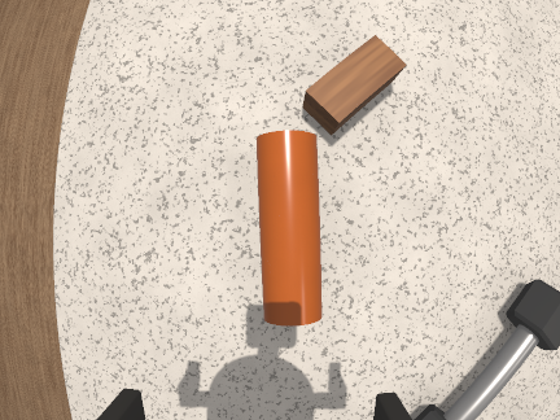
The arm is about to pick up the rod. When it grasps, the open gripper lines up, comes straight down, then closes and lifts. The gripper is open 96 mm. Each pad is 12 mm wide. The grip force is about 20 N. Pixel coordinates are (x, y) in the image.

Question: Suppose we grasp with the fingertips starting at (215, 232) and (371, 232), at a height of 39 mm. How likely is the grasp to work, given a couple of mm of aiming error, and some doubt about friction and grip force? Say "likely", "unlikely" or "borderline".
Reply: unlikely
